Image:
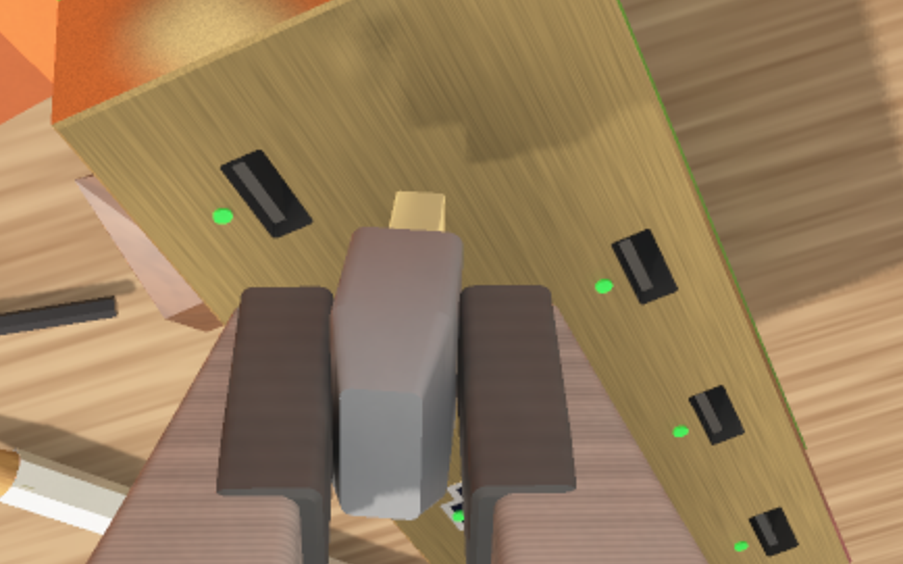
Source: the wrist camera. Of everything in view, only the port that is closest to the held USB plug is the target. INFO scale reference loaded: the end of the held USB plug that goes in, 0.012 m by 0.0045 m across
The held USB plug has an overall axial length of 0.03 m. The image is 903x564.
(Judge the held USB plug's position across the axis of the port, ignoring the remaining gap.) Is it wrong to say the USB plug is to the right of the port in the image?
No
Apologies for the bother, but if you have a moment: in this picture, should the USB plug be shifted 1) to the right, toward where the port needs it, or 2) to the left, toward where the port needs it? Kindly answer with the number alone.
2
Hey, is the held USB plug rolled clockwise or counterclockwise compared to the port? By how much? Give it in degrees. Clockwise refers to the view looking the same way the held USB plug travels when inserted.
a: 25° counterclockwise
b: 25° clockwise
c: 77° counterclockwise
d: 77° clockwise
b
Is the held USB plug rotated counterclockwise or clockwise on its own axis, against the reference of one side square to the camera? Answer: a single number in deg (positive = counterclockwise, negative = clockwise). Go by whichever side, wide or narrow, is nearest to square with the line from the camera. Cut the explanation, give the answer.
8
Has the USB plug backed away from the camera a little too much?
No
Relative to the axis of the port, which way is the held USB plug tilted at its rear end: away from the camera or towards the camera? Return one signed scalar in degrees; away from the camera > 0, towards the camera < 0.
-16
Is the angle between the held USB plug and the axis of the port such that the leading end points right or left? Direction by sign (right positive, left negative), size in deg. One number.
13
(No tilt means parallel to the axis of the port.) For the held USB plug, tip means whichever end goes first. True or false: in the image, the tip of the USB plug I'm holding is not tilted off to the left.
True
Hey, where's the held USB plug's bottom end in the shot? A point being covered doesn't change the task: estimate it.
x=419, y=246
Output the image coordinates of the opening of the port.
x=267, y=195
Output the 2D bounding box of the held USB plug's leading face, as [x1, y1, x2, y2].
[395, 189, 445, 300]
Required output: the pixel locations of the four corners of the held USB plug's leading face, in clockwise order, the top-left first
x=396, y=189, x=445, y=192, x=441, y=300, x=395, y=297
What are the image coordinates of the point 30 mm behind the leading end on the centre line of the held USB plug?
x=381, y=453
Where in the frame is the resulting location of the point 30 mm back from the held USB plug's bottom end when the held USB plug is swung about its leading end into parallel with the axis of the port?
x=477, y=517
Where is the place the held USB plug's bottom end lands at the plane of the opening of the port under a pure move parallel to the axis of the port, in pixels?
x=397, y=141
